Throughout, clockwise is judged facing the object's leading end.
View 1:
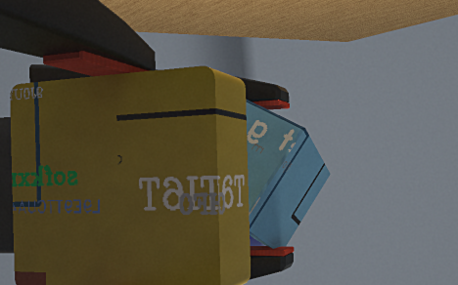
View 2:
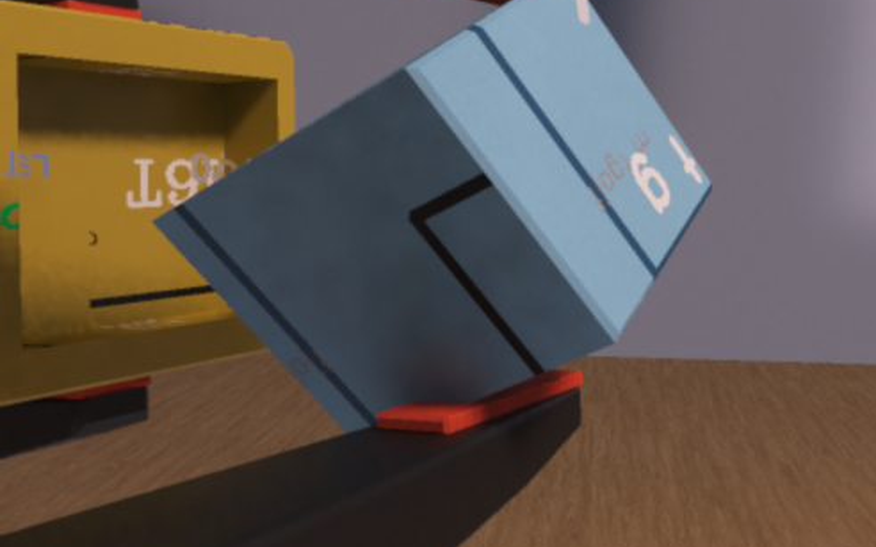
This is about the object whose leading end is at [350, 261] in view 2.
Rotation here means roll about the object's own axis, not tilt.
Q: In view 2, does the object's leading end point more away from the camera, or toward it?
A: Away

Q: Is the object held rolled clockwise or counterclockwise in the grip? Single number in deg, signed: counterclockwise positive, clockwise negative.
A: -29.1
